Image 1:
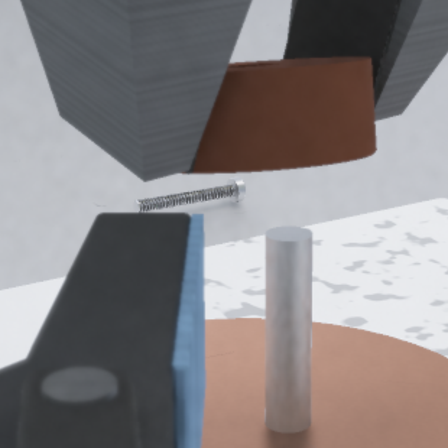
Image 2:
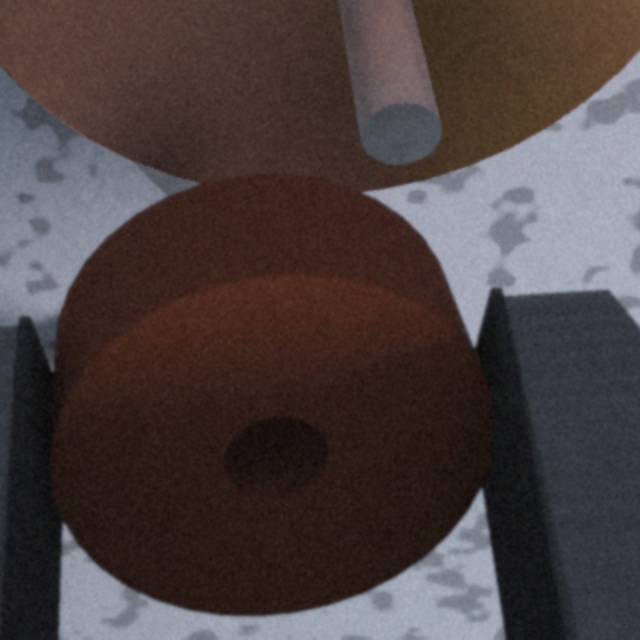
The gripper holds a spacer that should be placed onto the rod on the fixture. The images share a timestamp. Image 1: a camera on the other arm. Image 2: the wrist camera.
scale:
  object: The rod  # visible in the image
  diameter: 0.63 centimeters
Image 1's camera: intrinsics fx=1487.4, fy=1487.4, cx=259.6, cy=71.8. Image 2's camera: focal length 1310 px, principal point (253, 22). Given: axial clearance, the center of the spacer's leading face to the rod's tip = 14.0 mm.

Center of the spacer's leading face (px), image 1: (258, 159)
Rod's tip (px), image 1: (289, 233)
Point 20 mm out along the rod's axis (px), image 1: (289, 86)
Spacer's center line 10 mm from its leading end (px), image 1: (253, 77)
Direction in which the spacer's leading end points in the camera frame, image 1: [0.06, 1.00, 0.04]
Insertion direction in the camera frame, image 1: [0.00, 0.98, 0.22]
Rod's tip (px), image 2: (401, 134)
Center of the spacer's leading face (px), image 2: (256, 341)
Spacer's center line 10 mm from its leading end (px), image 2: (273, 442)
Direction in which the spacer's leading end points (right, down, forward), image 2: [-0.11, -0.43, 0.89]
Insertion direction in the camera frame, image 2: [-0.04, -0.59, 0.81]
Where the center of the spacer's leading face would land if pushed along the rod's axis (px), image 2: (249, 205)
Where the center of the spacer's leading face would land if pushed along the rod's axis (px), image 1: (258, 268)
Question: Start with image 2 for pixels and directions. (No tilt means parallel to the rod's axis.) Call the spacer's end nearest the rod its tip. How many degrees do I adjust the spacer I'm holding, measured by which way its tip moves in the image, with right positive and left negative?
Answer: 5°
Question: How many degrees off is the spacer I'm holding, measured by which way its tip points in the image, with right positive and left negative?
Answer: -5°
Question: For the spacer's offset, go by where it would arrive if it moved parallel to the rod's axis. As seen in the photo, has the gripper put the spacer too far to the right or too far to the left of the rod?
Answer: It has put it too far to the left.
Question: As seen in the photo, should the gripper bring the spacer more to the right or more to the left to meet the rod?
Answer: It should bring it more to the right.
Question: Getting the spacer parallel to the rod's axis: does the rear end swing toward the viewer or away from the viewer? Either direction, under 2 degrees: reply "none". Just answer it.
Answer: Away
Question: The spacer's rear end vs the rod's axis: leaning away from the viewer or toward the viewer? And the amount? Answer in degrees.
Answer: 10 degrees toward
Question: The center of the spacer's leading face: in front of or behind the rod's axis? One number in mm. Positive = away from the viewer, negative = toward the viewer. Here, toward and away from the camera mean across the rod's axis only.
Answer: 5.6
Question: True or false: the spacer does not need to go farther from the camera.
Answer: True
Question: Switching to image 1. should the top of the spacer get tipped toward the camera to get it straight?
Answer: yes
